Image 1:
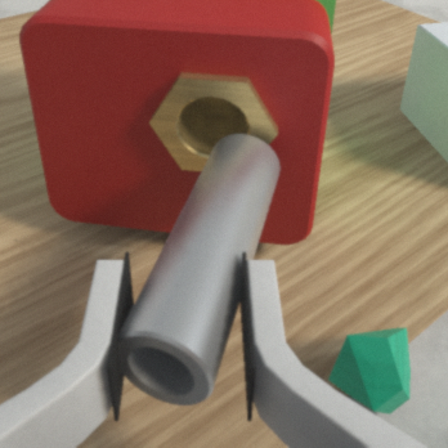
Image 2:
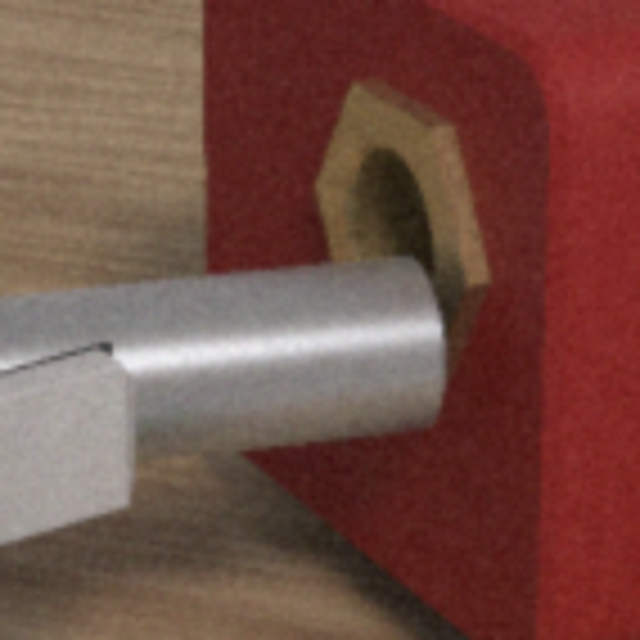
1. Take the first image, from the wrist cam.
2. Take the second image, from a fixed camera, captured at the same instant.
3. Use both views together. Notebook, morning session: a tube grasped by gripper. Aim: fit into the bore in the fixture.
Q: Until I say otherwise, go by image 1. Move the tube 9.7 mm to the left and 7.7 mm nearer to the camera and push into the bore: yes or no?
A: No. Tilt the tube's back end 10 deg to the right, pivoting on its tip. Then make that move, and guide it straight in.
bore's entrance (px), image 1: [212, 128]
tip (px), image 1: [245, 163]
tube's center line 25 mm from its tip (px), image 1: [217, 232]
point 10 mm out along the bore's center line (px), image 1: [207, 153]
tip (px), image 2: [414, 342]
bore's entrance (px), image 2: [389, 234]
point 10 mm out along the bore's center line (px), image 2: [304, 249]
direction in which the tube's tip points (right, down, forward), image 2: [0.94, -0.08, 0.32]
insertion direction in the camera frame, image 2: [0.87, -0.15, 0.47]
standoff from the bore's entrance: 1.7 mm
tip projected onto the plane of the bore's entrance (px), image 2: [429, 340]
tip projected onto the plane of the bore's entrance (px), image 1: [245, 159]
